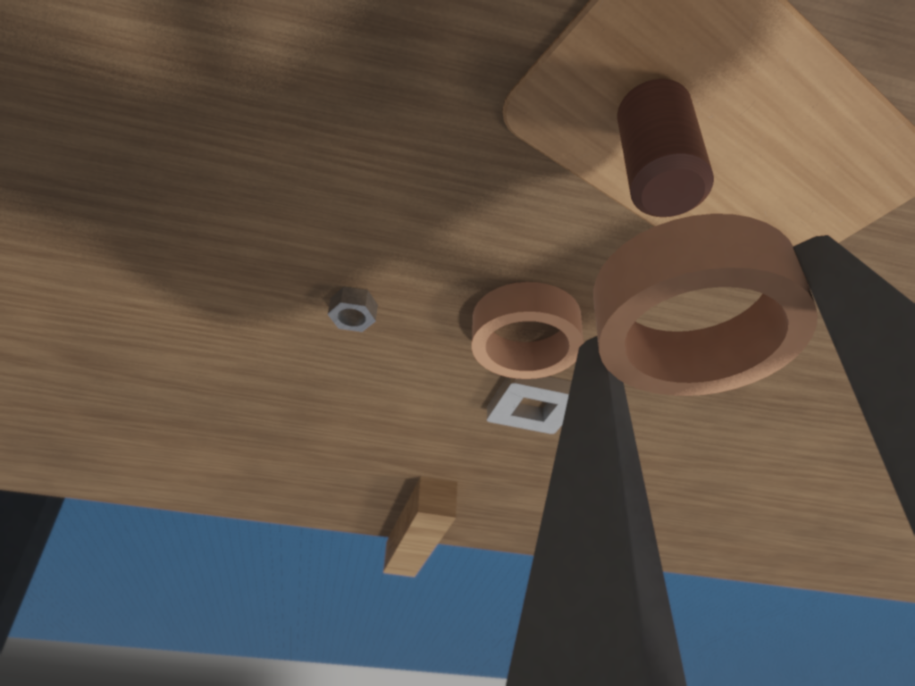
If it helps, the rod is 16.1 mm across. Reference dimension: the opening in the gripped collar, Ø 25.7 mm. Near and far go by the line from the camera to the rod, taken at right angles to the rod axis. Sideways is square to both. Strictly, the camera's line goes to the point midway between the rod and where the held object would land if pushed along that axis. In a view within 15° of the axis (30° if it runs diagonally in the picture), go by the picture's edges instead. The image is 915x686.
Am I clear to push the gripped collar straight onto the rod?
Yes. It's lined up and straight, so push it straight on.
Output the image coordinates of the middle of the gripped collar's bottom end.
(692, 285)
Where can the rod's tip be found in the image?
(673, 193)
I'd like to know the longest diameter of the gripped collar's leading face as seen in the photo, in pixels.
208 px
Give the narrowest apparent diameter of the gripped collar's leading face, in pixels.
127 px
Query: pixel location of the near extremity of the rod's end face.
(667, 170)
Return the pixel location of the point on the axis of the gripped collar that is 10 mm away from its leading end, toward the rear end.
(702, 330)
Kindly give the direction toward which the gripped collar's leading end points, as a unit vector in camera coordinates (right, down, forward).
[0.04, -0.80, 0.60]
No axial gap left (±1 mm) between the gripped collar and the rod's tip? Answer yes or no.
No
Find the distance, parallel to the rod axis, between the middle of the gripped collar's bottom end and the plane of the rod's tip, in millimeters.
24.9 mm
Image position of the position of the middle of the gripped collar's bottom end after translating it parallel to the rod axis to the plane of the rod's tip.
(670, 191)
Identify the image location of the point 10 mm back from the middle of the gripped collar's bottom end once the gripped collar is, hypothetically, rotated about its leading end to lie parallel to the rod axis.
(702, 330)
